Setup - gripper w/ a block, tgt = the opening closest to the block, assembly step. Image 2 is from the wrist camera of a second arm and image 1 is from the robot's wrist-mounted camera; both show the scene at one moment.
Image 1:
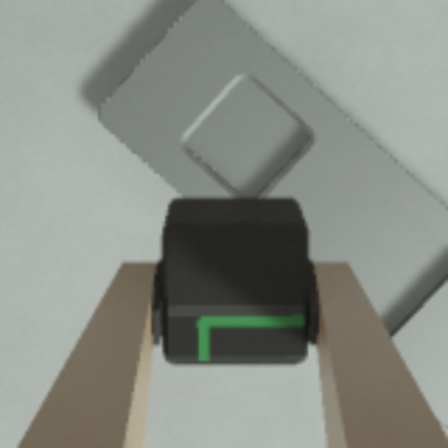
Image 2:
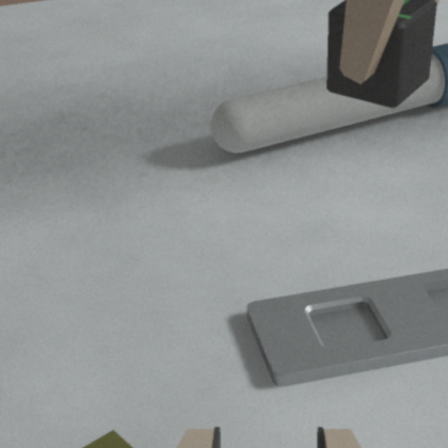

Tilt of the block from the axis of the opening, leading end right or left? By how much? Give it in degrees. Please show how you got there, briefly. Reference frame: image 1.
Leading end at (234, 260)
20 mm back along its center line: (235, 295)
If it were straight, that would be at (238, 296)
The difference has a component of 2.5 px left
At about 7.25 px/mm, that's 2.5 / 7.25 = 0.3 mm
Its back end leans asin(0.3 / 20) = 1° that way, so its leading end points right
=> 1 deg right
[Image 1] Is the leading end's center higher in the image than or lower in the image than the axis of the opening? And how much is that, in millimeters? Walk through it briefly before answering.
Leading end at (234, 260), opening at (247, 140)
Gap along the axis ≈ 83.7 mm
Pushed straight in, it lands at (224, 170)
Its miss has a component of 29.9 px down in the image
Scale that way ≈ 4.34 px/mm
Offset = 29.9 / 4.34 = 6.9 mm
=> 6.9 mm lower
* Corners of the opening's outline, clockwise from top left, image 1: (244, 74), (313, 137), (250, 205), (181, 144)
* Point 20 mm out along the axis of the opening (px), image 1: (251, 154)
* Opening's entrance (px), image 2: (347, 321)
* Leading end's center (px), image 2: (378, 86)
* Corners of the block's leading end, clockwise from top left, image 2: (327, 91), (362, 64), (427, 80), (394, 108)
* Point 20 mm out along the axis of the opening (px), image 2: (350, 271)
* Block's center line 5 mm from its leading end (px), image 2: (379, 66)
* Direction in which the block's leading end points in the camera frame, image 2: [0.02, 0.73, 0.68]
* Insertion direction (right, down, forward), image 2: [0.01, 0.74, 0.67]
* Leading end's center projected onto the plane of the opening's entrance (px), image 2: (358, 337)
